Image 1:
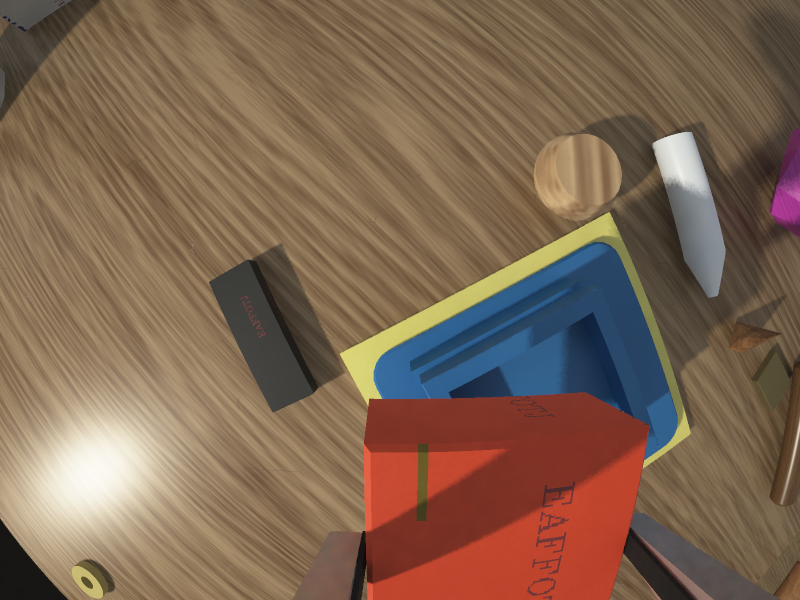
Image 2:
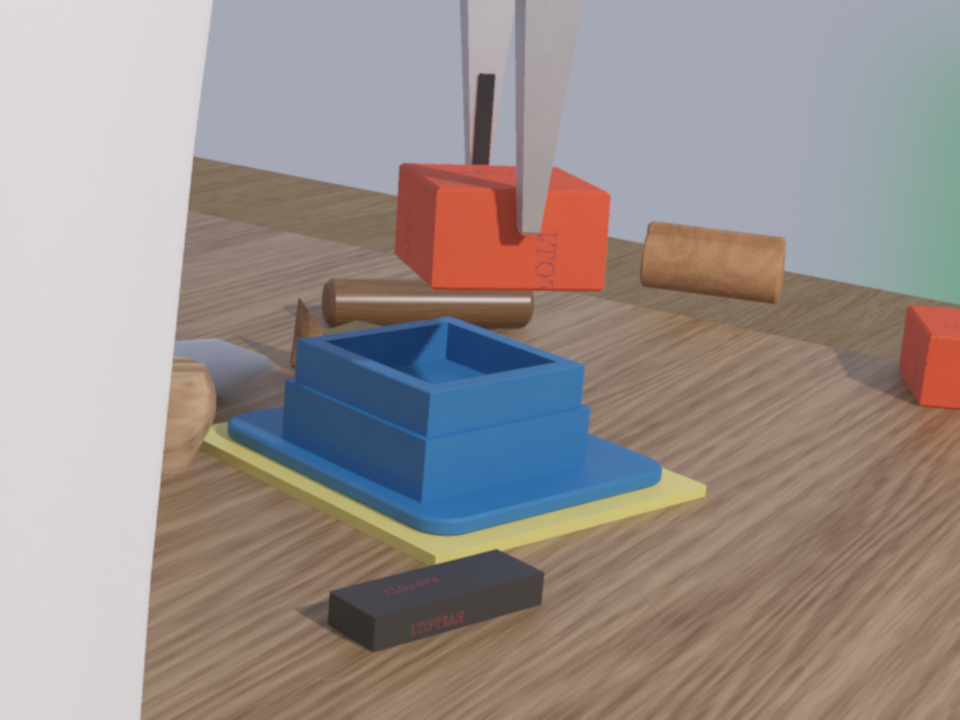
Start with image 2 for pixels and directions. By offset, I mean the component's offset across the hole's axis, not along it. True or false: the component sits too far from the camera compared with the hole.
False
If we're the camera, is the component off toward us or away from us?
toward us
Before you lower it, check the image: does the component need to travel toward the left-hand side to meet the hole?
Yes
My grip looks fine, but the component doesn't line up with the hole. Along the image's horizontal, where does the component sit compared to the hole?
To the right of it.
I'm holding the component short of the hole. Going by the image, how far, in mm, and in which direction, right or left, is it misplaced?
13.7 mm, right
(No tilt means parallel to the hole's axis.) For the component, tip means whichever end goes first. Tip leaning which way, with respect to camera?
Toward the camera.
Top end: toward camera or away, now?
away
